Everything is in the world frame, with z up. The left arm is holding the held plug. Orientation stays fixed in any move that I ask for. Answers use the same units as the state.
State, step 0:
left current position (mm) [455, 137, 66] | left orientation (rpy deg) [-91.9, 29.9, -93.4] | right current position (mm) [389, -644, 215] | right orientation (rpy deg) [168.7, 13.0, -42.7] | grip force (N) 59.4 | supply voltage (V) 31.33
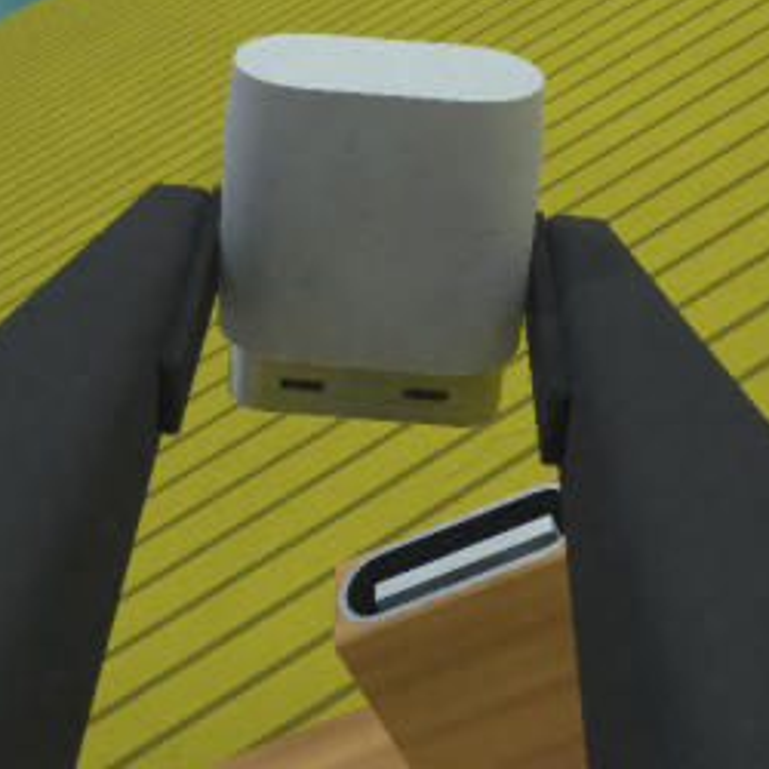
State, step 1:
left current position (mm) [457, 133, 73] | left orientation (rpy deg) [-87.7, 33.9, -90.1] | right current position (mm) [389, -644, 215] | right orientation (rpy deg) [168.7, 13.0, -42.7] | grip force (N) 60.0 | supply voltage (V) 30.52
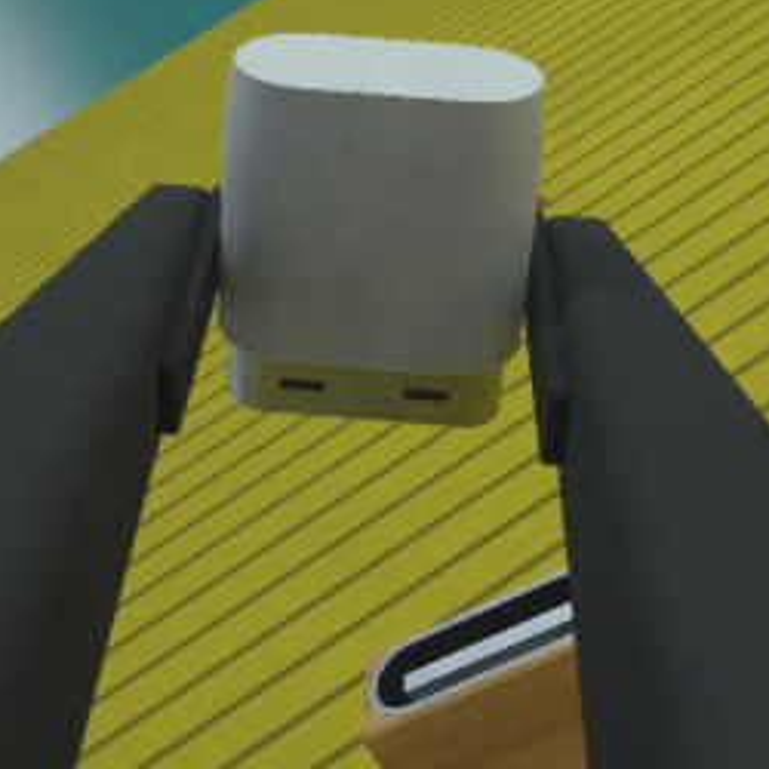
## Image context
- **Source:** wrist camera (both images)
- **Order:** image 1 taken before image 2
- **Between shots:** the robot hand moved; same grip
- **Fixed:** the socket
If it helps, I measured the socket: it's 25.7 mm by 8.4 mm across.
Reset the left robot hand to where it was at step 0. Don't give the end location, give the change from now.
[-2, 4, -7]
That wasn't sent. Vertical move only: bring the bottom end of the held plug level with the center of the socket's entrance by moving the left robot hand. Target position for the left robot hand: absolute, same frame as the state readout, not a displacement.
[457, 133, 40]
